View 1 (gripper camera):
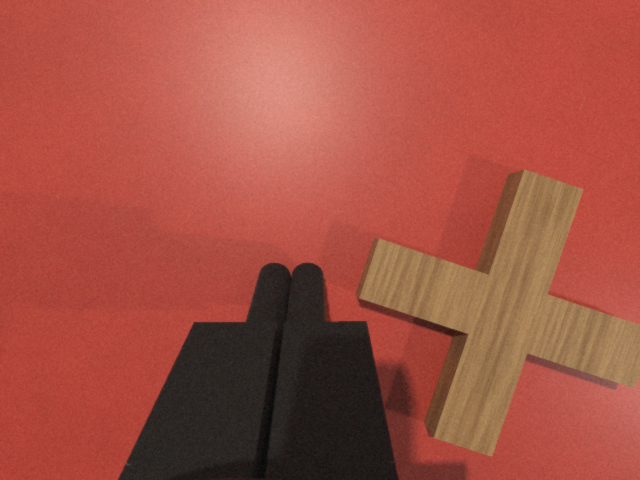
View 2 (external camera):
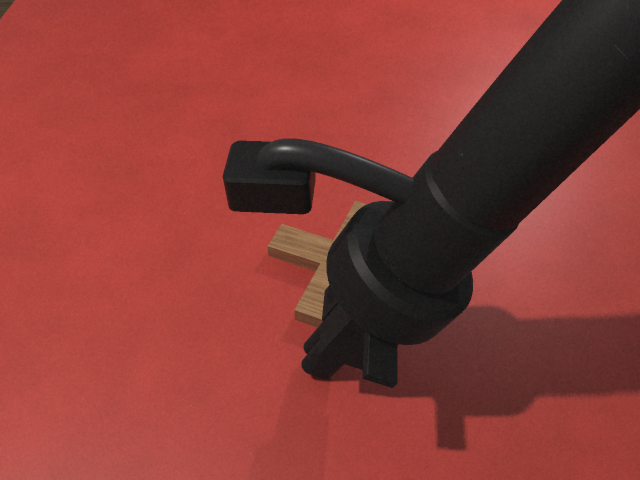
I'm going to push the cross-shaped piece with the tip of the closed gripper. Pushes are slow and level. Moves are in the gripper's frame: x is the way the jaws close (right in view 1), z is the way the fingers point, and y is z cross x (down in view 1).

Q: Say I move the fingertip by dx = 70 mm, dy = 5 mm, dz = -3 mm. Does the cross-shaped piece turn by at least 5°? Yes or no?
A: No

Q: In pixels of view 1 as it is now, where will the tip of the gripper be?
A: (462, 298)

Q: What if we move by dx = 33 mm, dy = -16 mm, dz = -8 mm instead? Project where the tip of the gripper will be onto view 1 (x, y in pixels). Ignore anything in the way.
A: (378, 259)

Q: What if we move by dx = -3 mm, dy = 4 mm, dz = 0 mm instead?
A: (284, 292)

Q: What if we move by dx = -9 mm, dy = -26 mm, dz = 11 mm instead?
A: (268, 215)
